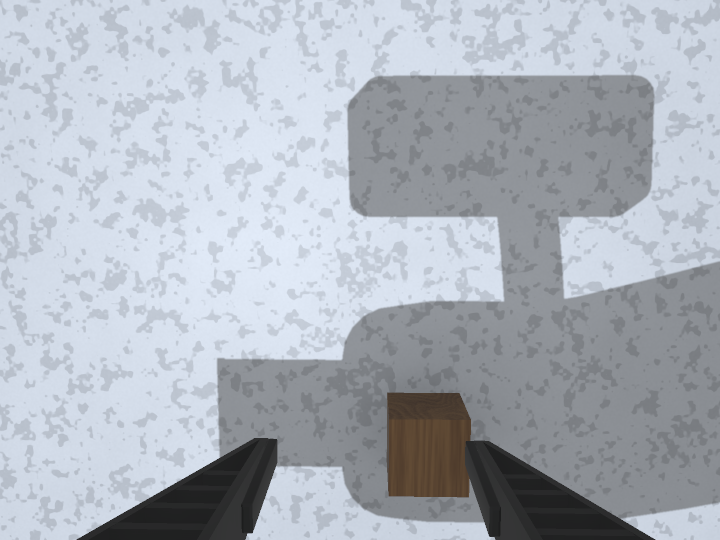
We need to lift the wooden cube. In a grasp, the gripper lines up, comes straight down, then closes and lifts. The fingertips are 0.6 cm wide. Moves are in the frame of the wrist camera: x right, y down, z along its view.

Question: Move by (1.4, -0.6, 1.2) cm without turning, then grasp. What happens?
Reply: It's held firmly, and lifts cleanly.

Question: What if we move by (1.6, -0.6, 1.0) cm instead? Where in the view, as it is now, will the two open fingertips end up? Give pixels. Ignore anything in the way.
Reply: (342, 417) and (518, 419)
